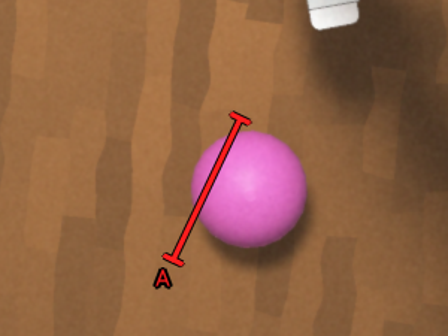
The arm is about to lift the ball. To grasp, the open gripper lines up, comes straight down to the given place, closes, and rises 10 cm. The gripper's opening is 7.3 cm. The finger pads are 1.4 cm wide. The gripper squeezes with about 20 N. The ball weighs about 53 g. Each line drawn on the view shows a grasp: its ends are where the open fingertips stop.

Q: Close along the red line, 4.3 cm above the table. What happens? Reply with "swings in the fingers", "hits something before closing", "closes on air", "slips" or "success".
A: slips
